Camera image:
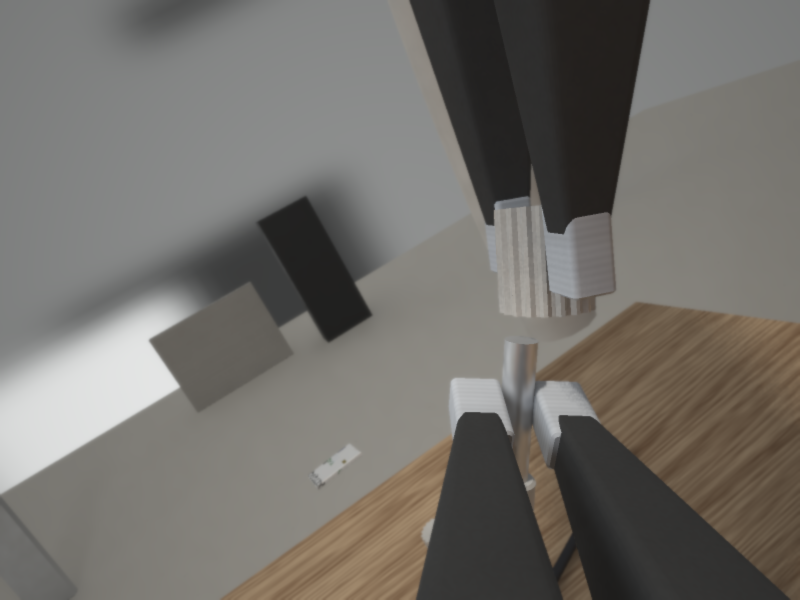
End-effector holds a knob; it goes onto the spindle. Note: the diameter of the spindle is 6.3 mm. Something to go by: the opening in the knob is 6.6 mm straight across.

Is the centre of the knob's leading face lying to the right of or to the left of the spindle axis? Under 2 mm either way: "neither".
Right

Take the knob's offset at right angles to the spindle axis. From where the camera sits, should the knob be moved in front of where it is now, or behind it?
in front

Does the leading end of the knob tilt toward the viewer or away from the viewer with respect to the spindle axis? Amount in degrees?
1° toward

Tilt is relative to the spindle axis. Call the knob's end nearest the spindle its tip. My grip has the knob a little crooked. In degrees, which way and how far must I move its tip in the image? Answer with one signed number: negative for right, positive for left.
7°

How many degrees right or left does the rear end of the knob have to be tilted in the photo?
7° right.
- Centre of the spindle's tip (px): (521, 339)
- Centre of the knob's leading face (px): (546, 309)
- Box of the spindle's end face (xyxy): [504, 335, 538, 344]
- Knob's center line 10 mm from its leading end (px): (544, 260)
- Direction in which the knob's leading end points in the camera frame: [0.08, 0.99, 0.12]
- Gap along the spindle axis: 4.7 mm
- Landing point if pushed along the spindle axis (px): (544, 331)
